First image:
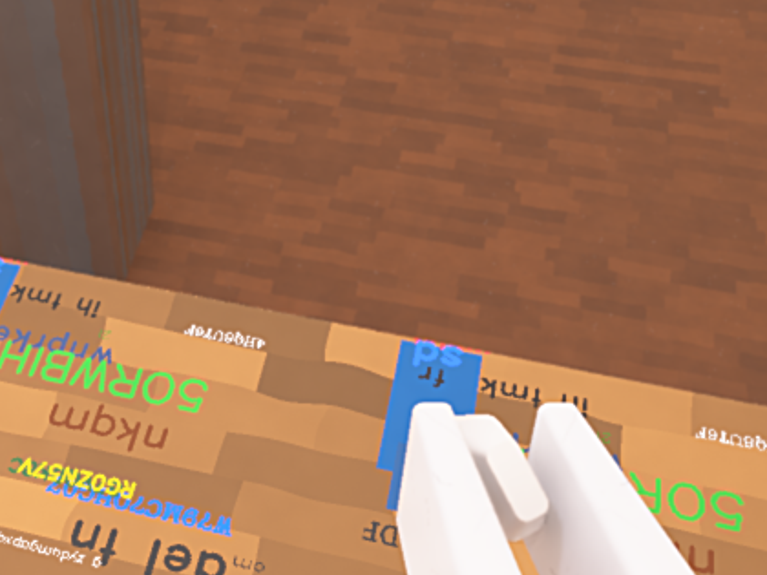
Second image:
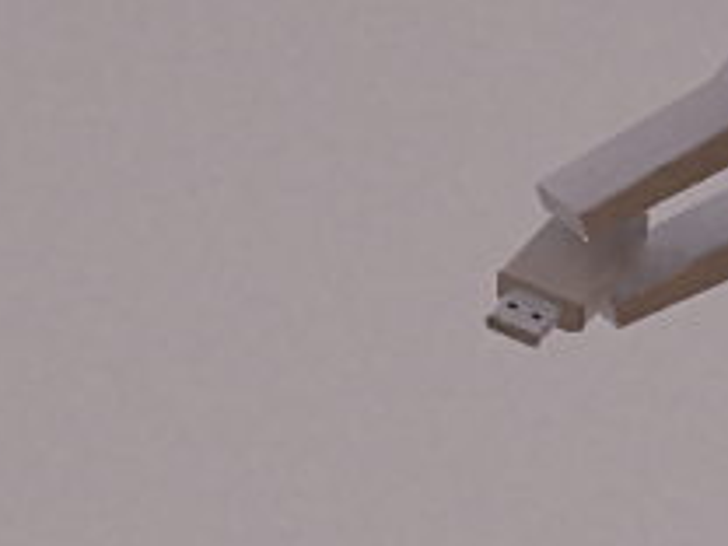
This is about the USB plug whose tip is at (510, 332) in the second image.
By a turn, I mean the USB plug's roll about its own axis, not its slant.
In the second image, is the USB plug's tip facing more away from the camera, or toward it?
Toward

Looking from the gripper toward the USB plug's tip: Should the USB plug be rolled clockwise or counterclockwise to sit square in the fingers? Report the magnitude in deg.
27° clockwise

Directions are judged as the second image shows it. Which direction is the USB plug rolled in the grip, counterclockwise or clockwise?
Clockwise

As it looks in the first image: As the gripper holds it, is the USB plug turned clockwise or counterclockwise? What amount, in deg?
27° counterclockwise

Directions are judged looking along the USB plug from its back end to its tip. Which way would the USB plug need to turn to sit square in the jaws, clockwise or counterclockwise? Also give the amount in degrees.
27° clockwise
